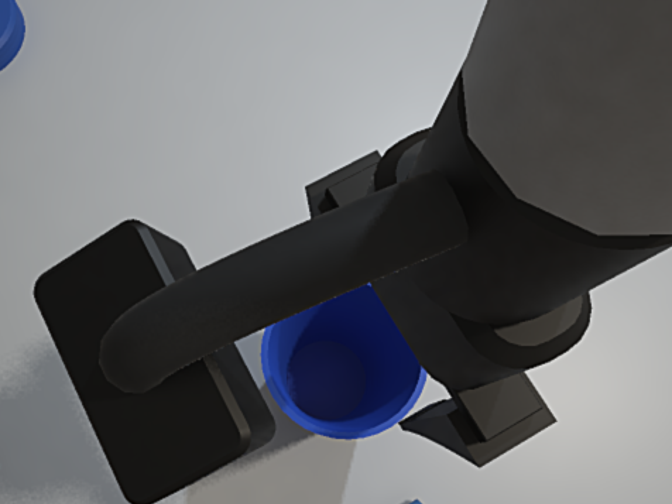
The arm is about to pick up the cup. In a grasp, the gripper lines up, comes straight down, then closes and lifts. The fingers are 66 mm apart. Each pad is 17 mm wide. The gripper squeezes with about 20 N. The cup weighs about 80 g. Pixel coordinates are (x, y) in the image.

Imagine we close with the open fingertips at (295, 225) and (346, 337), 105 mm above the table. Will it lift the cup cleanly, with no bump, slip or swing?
No.
